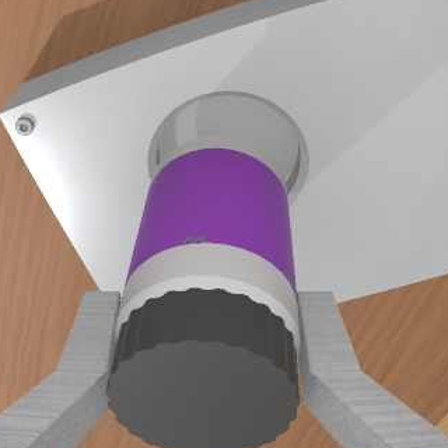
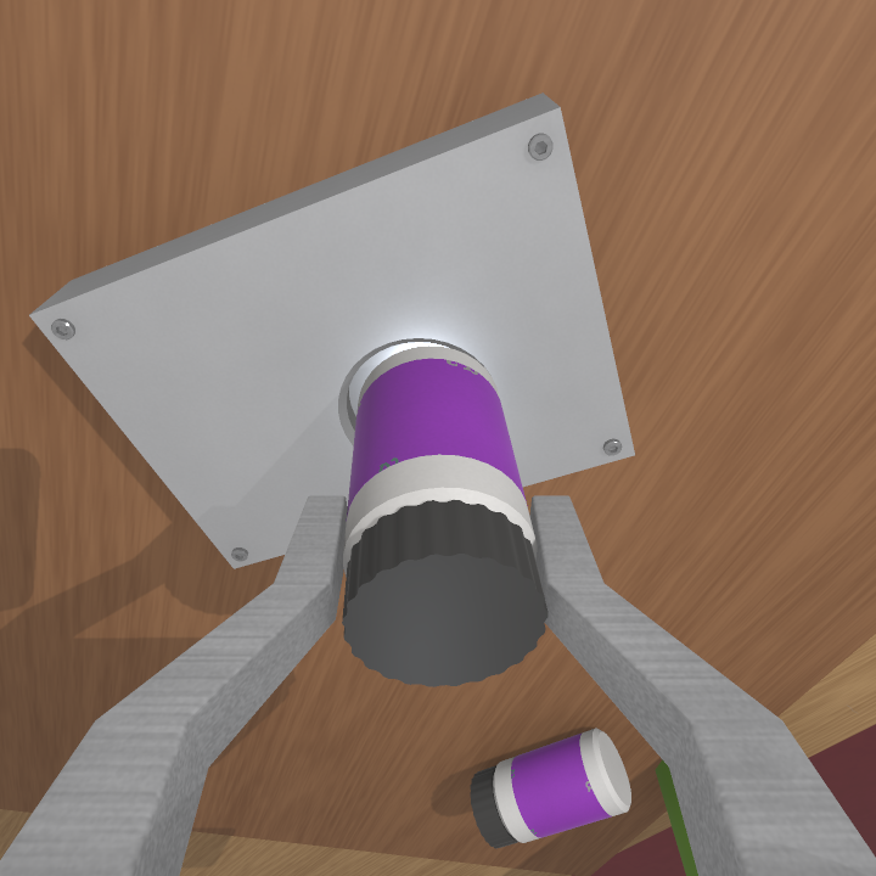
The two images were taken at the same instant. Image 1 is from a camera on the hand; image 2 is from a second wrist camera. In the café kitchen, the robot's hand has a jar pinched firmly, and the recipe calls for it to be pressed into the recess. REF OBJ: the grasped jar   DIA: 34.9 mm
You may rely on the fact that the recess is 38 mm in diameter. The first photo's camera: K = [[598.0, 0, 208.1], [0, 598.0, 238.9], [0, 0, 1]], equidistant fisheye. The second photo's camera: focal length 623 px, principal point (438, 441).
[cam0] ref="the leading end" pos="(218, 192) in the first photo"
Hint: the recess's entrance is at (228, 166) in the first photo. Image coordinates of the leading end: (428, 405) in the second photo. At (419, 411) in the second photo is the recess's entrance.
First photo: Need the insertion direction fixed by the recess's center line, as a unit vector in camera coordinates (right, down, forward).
[0.02, -0.60, 0.80]
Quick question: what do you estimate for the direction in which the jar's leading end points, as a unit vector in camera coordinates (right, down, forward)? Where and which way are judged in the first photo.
[0.05, -0.60, 0.80]
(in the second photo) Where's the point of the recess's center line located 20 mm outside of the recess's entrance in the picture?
(419, 458)
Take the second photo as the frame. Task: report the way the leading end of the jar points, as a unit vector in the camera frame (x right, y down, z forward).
[-0.05, -0.58, 0.81]
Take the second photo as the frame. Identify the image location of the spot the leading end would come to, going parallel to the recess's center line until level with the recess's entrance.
(428, 394)
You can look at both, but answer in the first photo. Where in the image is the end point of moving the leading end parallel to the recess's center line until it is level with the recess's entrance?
(218, 182)
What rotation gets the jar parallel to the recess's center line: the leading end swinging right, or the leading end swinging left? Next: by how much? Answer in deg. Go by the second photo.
1.7° right
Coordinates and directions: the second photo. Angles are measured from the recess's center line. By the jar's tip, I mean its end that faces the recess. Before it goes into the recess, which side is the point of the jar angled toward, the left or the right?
It's angled toward the left.
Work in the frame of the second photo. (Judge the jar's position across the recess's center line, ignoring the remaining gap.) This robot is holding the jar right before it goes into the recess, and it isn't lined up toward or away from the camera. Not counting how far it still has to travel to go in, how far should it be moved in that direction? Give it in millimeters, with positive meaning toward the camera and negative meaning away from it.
-5 mm
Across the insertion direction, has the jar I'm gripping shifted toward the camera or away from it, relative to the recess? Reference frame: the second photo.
It has shifted toward the camera.
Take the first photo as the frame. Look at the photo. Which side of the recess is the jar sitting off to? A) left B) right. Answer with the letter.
A
